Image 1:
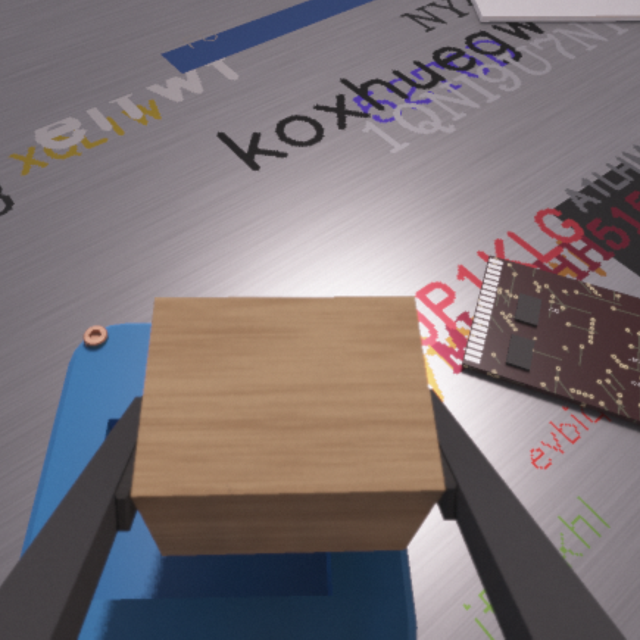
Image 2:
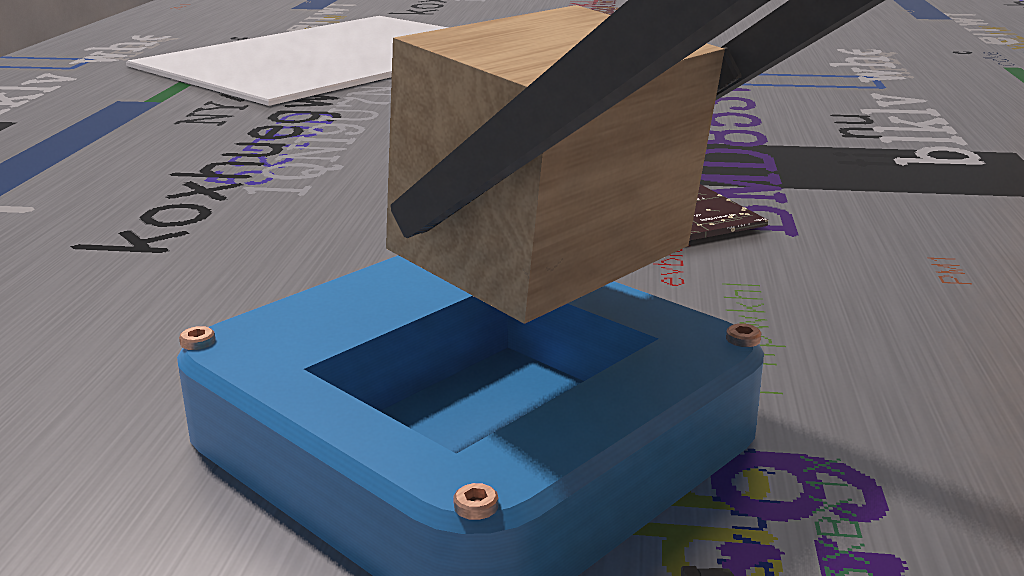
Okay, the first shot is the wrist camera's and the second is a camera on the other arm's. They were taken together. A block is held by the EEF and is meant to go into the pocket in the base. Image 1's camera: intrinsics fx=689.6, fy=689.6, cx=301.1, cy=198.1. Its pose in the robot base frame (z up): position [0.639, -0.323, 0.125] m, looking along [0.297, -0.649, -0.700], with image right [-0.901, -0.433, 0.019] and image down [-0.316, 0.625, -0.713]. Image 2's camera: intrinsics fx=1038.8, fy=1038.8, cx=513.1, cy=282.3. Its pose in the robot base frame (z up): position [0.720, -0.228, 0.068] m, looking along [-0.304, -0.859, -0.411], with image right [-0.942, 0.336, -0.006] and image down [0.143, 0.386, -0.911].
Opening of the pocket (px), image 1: [210, 499]
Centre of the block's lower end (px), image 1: [283, 463]
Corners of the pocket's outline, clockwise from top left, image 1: [108, 418], [324, 416], [332, 595], [73, 599]
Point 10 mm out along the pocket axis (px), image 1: [206, 477]
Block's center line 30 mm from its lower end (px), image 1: [287, 394]
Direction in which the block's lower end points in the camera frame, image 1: [-0.04, 0.63, 0.78]
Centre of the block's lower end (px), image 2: [541, 247]
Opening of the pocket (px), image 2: [485, 353]
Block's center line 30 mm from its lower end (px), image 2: [562, 64]
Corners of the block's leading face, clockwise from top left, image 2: [385, 248], [555, 188], [688, 246], [524, 324]
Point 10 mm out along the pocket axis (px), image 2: [484, 295]
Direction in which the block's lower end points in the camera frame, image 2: [-0.09, 0.88, 0.47]
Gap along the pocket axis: 13.5 mm
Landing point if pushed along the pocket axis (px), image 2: [541, 322]
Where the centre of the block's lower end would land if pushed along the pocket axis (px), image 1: [283, 494]
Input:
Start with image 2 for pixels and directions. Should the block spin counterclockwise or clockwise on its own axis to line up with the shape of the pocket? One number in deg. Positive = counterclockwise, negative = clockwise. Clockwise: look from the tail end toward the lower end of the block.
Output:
-0.7
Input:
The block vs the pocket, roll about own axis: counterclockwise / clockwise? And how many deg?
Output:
Counterclockwise, 0.7°
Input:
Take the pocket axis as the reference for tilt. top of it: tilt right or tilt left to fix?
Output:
left
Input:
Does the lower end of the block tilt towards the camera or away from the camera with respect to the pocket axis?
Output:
Away
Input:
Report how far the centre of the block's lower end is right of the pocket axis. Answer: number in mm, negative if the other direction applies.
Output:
9.0
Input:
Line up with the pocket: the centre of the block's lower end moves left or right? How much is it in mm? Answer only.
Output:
Left, 9.0 mm
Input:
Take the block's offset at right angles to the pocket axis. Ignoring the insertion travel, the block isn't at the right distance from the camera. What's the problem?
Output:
It's too far from the camera.
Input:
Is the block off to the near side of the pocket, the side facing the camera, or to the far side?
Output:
far
